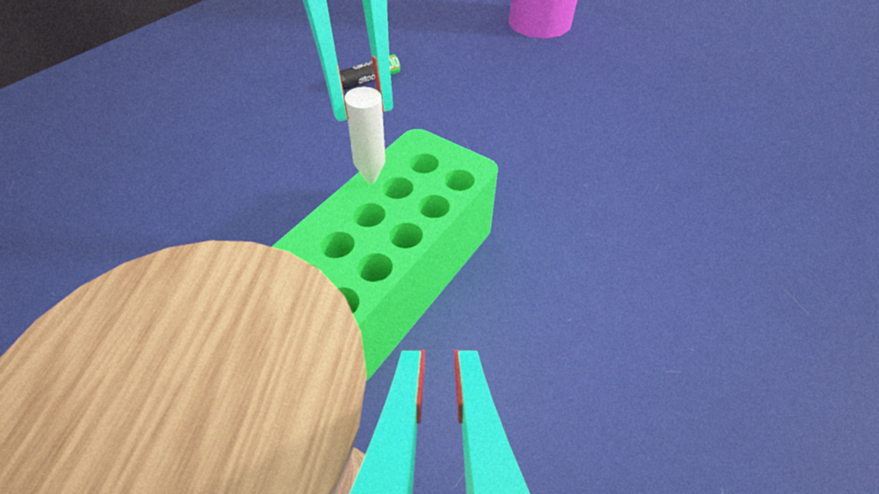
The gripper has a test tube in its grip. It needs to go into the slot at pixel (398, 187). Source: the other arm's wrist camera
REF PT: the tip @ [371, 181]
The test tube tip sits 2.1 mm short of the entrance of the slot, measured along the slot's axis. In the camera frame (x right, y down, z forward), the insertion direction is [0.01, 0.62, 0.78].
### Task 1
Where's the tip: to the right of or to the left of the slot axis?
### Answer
Left
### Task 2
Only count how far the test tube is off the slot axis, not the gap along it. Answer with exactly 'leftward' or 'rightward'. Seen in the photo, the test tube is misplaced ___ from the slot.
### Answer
leftward
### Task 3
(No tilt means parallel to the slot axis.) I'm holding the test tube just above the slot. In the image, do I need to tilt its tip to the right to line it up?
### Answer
Yes
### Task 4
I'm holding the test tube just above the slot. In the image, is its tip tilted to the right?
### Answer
No
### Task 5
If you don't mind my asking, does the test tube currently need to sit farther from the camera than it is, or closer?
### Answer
closer
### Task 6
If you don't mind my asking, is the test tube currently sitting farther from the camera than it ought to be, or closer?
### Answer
farther
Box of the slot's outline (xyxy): [382, 177, 413, 199]
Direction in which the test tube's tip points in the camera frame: [-0.04, 0.63, 0.78]
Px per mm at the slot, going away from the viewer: 1.4
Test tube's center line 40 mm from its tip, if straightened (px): [360, 115]
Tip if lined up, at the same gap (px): [397, 184]
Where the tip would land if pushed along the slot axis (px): [371, 184]
